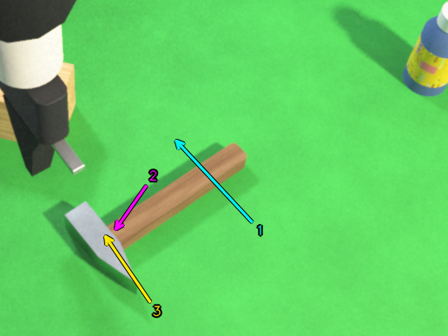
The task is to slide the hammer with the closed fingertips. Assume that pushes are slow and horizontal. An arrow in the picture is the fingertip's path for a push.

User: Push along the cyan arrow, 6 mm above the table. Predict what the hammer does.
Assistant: It slides, and turns counterclockwise by about 30° (seen from above).
